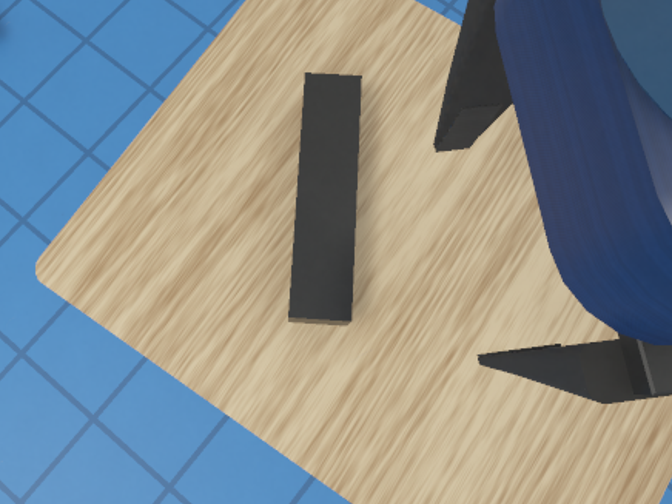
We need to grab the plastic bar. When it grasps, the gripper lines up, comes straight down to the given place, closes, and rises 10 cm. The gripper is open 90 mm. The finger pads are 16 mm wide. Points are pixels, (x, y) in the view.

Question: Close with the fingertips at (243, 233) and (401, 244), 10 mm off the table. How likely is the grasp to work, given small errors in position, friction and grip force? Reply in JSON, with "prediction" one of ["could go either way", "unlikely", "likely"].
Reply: {"prediction": "likely"}
